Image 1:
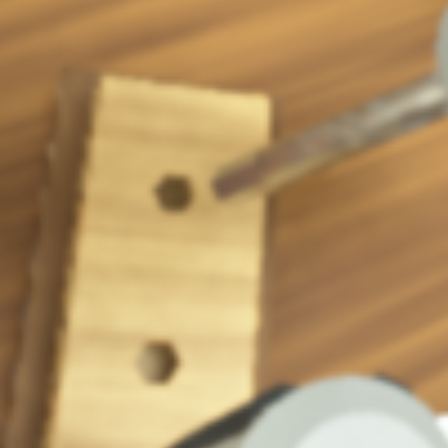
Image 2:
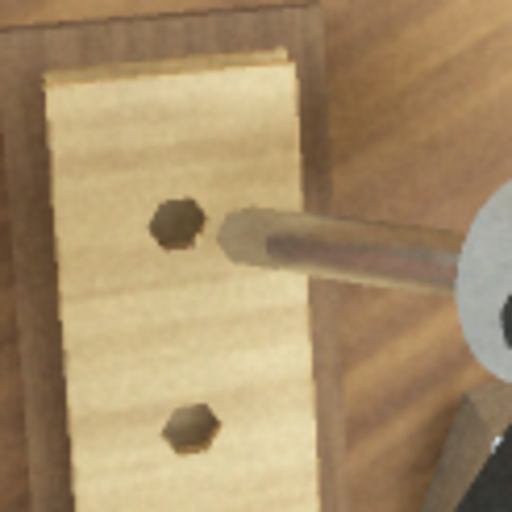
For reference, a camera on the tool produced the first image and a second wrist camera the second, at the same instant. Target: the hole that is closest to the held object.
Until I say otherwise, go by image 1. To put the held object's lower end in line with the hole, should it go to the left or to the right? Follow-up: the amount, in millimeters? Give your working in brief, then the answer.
Tip at (224,187), hole at (175,193)
Gap along the axis ≈ 6.0 mm
Pushed straight in, it lands at (214,199)
Its miss has a component of 40.2 px to the right
Scale that way ≈ 6.74 px/mm
Offset = 40.2 / 6.74 = 6.0 mm
Answer: Left, 6.0 mm
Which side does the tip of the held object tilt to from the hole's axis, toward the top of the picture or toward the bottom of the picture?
Down
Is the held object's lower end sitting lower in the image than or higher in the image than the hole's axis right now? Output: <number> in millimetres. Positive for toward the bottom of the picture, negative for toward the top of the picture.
0.2
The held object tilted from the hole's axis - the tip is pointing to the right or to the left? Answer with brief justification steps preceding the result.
Tip at (224,187)
30 mm back along its center line: (376,121)
If it were straight, that would be at (283,120)
The difference has a component of 101.6 px to the right
At about 7.46 px/mm, that's 101.6 / 7.46 = 13.6 mm
Its tail end leans asin(13.6 / 30) = 27° that way, so its tip points to the left
Answer: Left
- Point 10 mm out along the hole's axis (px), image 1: (190,173)
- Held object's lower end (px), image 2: (239,234)
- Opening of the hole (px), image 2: (178,224)
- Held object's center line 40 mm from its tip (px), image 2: (475,267)
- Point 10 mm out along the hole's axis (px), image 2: (185,249)
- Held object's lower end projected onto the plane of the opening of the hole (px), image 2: (234,219)
